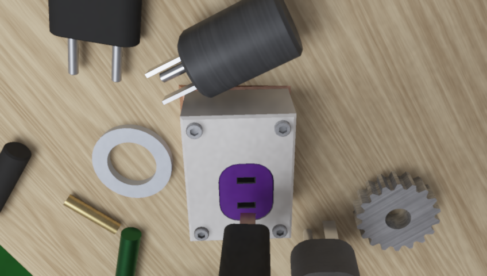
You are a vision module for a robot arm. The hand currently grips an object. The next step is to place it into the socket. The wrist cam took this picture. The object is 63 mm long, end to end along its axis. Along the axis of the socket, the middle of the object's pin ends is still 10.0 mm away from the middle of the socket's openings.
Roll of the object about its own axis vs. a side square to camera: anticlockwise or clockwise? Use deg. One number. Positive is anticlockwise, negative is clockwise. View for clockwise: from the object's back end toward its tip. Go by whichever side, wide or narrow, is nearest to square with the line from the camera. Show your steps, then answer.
Across its tip, its midline runs from (240, 226) to (255, 226)
Square to the camera, that would run from (240, 225) to (255, 226)
So it's rolled about 2° anticlockwise
=> 2
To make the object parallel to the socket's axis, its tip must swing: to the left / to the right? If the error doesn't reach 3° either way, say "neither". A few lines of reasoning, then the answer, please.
Tip at (248, 226)
20 mm back along its center line: (246, 258)
If it were straight, that would be at (250, 259)
The difference has a component of 3.6 px to the left
At about 2.63 px/mm, that's 3.6 / 2.63 = 1.4 mm
Its back end leans asin(1.4 / 20) = 4° that way, so its tip points to the right
=> Left
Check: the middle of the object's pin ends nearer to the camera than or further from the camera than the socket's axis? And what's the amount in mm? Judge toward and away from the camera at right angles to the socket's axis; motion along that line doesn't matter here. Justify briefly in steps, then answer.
Tip at (248, 226), socket at (246, 193)
Gap along the axis ≈ 10.0 mm
Pushed straight in, it lands at (247, 211)
Its miss has a component of 18.9 px further from the camera
Scale that way ≈ 1.91 px/mm
Offset = 18.9 / 1.91 = 9.9 mm
=> Further, 9.9 mm
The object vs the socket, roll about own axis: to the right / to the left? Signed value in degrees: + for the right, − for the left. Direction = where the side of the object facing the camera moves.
1
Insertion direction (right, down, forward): [-0.03, -0.45, 0.89]
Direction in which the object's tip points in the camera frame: [0.04, -0.45, 0.89]
